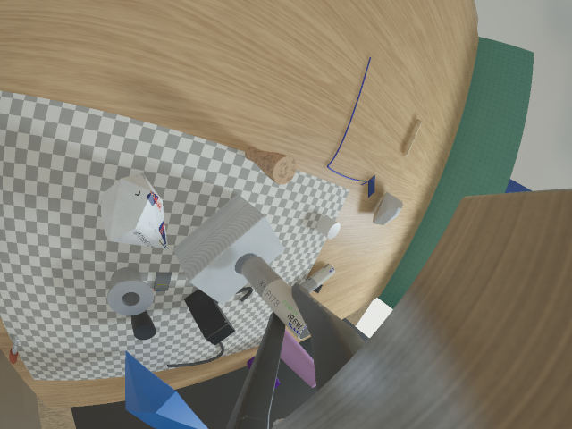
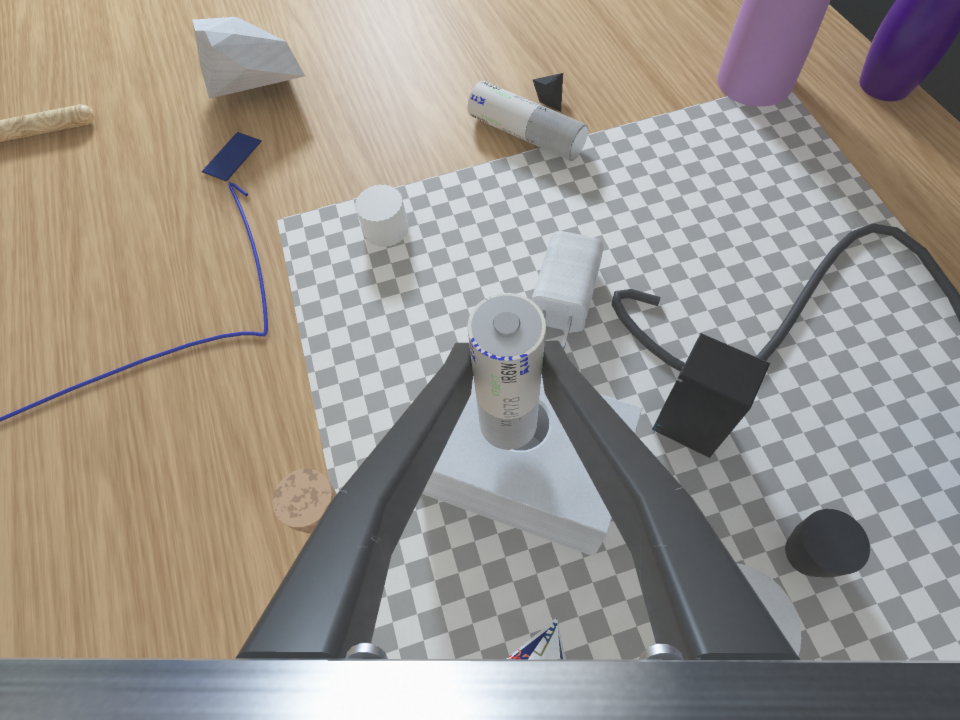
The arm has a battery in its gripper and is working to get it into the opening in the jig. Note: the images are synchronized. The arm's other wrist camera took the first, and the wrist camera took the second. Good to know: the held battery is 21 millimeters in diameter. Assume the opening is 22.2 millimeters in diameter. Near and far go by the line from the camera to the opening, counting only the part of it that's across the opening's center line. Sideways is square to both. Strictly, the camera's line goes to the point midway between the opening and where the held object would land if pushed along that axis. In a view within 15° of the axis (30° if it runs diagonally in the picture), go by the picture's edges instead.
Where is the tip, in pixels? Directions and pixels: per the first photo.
x=252, y=266
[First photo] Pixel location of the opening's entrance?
x=246, y=264
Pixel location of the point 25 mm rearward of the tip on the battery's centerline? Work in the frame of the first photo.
x=270, y=286
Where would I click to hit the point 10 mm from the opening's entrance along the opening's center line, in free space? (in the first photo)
x=252, y=271
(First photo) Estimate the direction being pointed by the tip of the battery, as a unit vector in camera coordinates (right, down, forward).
[-0.62, -0.45, 0.64]
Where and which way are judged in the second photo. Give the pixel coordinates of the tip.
x=508, y=422
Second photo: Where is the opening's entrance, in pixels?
x=520, y=422
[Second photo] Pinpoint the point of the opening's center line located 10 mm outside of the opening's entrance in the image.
x=520, y=412
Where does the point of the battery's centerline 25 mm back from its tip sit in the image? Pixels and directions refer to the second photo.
x=507, y=394
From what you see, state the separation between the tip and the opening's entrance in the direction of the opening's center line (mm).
9.8
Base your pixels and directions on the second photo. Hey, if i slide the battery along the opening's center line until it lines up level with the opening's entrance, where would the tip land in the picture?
x=508, y=432
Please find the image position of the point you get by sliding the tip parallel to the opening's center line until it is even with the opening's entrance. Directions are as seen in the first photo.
x=246, y=259
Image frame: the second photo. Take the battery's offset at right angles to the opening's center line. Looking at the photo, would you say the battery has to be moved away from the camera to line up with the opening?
Yes
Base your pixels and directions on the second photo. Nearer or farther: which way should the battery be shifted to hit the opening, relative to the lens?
Farther
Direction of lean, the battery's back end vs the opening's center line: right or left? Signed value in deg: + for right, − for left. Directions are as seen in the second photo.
+1
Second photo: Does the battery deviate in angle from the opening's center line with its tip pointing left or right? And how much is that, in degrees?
1 degree left
